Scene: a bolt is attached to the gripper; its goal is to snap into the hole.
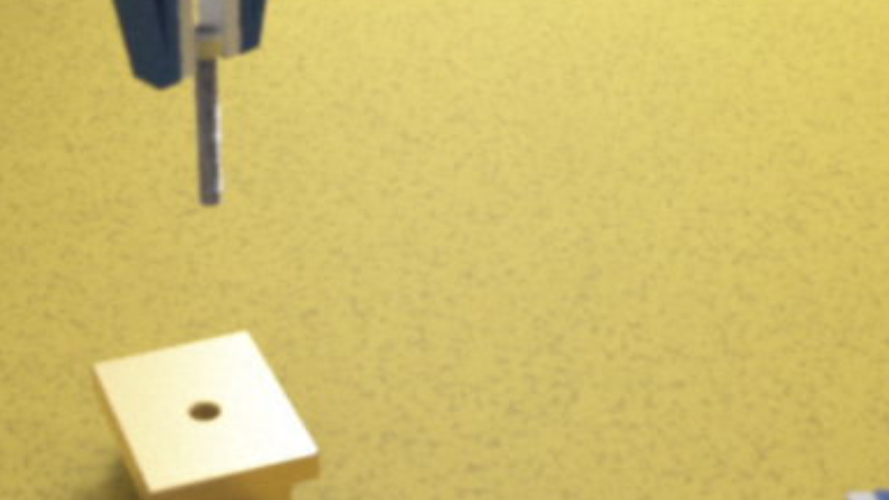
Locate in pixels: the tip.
[210, 202]

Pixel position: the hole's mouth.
[204, 411]

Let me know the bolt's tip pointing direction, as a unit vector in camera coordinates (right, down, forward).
[-0.02, 0.81, 0.58]

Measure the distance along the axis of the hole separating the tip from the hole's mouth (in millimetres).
38.0

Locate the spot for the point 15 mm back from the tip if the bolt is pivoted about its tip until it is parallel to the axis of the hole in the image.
[205, 95]

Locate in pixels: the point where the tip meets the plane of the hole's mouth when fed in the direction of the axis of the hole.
[219, 435]

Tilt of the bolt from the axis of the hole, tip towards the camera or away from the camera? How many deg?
1 degree towards

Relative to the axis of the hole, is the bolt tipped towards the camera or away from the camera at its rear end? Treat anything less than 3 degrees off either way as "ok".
ok

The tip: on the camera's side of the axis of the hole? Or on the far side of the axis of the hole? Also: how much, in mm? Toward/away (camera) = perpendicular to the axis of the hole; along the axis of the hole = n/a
5.6 mm to the camera's side

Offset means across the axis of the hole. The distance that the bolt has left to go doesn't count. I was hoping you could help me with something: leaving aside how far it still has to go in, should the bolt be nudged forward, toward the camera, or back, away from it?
back
